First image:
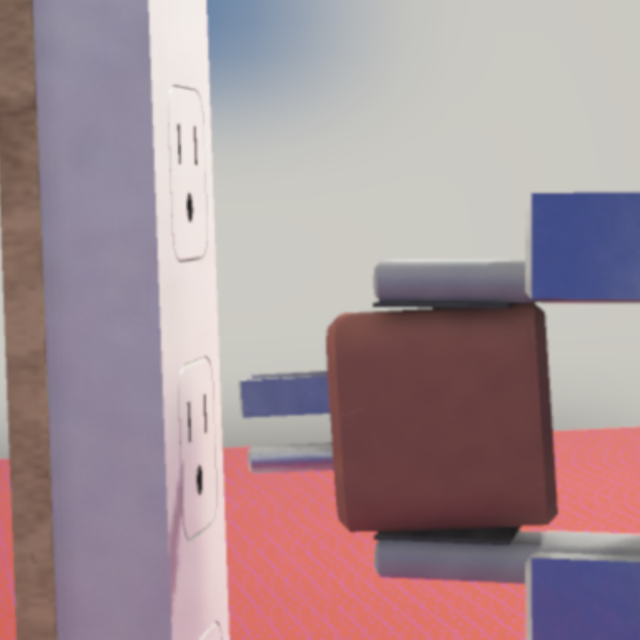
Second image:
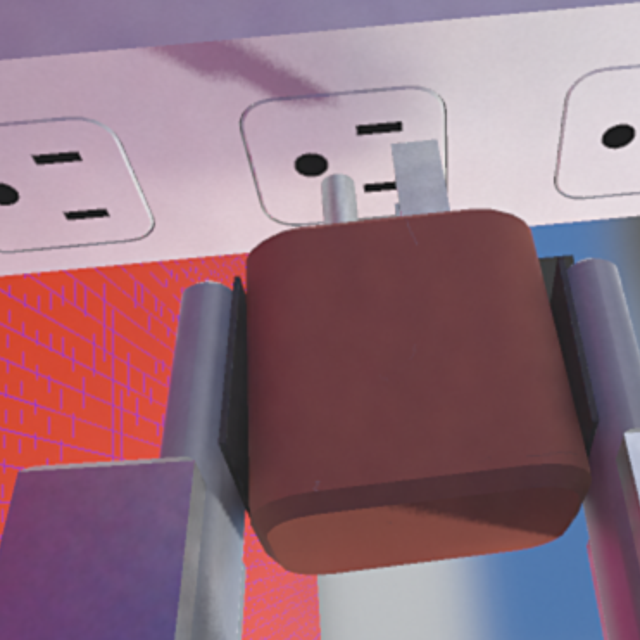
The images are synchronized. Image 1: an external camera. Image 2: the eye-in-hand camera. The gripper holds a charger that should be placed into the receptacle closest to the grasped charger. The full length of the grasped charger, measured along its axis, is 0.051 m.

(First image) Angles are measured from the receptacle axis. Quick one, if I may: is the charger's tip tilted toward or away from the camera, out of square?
Toward

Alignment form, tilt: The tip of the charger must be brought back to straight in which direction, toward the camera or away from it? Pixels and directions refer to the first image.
The tip must be brought back 2° away from the camera.

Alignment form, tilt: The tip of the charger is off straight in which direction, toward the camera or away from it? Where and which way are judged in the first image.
The tip is off straight by 2° toward the camera.

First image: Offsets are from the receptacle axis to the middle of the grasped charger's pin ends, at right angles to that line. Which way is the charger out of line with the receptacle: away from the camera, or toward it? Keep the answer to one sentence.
It is out of line toward the camera.

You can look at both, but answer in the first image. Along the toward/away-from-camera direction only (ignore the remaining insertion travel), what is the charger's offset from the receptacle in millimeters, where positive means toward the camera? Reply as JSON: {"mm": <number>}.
{"mm": 7.1}

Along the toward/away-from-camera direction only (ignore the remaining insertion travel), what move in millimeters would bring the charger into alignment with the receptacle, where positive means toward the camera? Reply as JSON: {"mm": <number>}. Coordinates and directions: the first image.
{"mm": -7.1}

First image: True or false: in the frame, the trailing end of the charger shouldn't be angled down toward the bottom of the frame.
False

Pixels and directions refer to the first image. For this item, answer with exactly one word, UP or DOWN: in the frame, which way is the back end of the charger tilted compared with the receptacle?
UP

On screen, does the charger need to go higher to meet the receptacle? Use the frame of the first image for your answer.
No

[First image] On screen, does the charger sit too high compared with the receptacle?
Yes

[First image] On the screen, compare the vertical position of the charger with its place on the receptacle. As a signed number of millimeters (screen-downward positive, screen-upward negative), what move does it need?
+3.6 mm
